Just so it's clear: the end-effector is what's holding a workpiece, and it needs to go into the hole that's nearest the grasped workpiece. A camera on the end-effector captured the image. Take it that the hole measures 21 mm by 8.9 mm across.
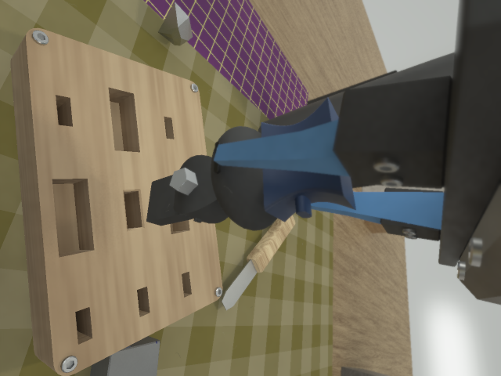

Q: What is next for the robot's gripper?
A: Tilt the workpiece's rear end 4° toward the bottom of the picture and 8° to the near side, pivoting on its tip. Roll it 20° counterclockwise, as seen from its rear end. Shift the workpiece 1.2 mm toward the bottom of the picture and 5.8 mm to the far side. Then guide it straight in.
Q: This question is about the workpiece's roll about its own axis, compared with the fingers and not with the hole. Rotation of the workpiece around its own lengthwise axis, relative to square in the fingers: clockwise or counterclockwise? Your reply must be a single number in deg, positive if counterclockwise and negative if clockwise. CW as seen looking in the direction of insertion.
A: 0
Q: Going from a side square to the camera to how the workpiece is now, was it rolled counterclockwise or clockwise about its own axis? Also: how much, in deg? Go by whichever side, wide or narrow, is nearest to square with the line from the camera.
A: 29° clockwise
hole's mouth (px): (133, 209)
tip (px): (155, 203)
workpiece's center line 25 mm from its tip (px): (194, 193)
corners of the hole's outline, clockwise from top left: (124, 191), (139, 190), (143, 227), (128, 229)
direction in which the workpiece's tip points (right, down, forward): [-0.84, 0.22, 0.49]
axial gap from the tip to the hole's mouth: 29.8 mm
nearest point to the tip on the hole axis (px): (165, 204)
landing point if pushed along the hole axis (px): (123, 209)
